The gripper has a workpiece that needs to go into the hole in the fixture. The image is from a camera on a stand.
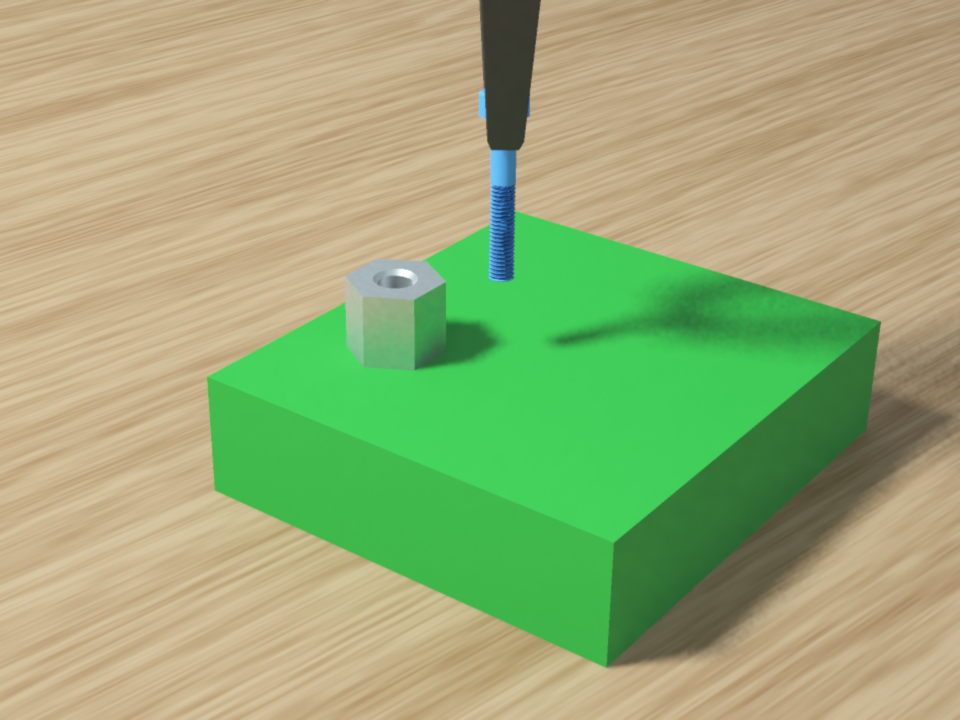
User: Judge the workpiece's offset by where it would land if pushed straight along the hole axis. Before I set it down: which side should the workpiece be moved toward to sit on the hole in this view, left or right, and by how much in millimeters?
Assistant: Left, 12.2 millimeters

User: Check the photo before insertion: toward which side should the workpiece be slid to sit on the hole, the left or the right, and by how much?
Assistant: The left, 12.2 mm

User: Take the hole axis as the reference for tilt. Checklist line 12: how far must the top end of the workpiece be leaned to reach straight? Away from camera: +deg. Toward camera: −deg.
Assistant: -8.2°
